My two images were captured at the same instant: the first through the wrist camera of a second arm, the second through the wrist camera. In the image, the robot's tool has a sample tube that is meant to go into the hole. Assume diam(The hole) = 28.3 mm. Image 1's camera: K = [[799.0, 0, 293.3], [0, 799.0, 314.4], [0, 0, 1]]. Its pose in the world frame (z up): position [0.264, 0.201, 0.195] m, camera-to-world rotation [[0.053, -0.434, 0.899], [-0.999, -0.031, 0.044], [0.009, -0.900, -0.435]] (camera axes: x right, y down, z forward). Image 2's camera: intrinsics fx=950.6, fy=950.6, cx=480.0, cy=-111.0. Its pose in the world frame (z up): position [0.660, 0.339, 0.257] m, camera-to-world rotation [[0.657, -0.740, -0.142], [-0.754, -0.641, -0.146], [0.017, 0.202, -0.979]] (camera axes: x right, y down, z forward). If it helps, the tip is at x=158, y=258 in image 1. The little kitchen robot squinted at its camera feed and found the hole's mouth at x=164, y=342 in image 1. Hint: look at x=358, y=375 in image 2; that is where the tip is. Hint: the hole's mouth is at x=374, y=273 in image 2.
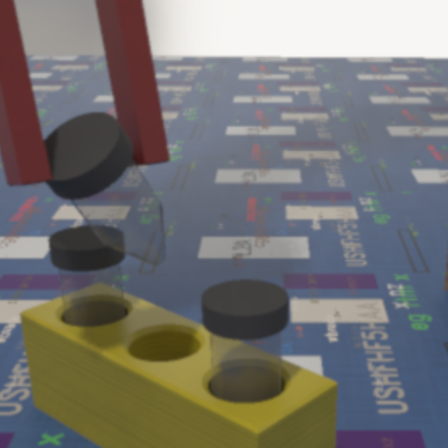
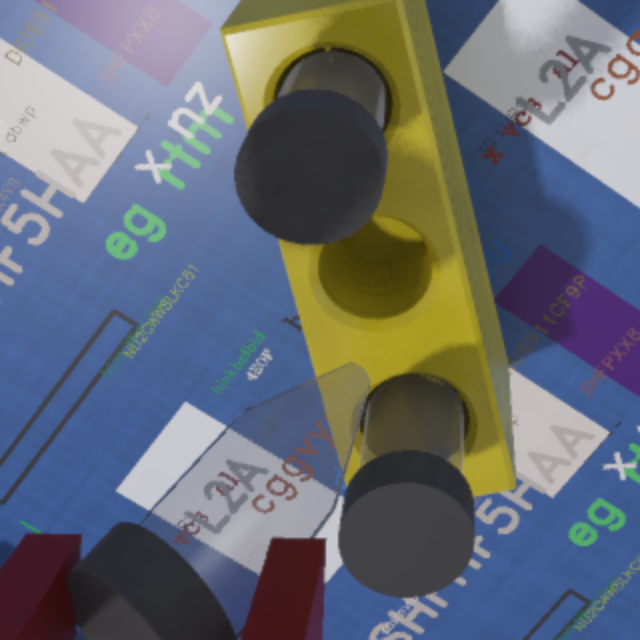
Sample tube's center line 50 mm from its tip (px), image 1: x=91, y=165
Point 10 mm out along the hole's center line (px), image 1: x=162, y=319
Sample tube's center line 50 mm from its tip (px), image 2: x=173, y=596
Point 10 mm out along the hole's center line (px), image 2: x=370, y=298
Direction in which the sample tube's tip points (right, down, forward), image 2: [0.51, -0.33, 0.79]
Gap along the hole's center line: 3.54 cm
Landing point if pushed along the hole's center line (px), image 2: x=374, y=273
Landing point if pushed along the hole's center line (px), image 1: x=164, y=342
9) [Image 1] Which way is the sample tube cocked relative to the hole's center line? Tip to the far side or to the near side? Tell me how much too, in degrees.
Far side, 25°
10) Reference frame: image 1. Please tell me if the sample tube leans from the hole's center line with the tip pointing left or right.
Right
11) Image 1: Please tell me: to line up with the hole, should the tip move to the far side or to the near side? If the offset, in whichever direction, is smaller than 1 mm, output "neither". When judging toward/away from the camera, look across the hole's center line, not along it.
neither
